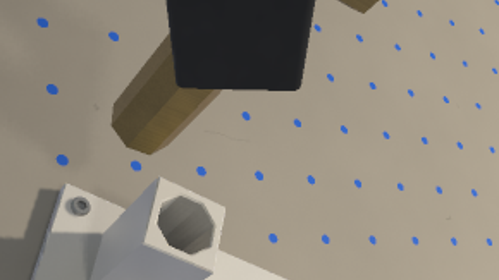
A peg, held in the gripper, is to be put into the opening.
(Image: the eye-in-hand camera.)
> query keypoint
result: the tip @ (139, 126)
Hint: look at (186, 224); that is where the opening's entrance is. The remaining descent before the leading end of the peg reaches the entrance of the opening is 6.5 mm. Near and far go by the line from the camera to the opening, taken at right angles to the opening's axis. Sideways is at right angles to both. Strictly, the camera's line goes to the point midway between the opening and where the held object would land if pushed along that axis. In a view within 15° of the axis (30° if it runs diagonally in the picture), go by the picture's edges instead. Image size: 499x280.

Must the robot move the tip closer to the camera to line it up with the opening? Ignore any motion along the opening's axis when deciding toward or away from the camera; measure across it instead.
yes
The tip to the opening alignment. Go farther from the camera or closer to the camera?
closer
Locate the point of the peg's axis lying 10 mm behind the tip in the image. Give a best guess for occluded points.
(161, 102)
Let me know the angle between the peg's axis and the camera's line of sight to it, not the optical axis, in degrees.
41°
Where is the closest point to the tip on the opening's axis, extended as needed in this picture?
(200, 212)
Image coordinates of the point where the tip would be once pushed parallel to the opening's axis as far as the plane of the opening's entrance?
(128, 140)
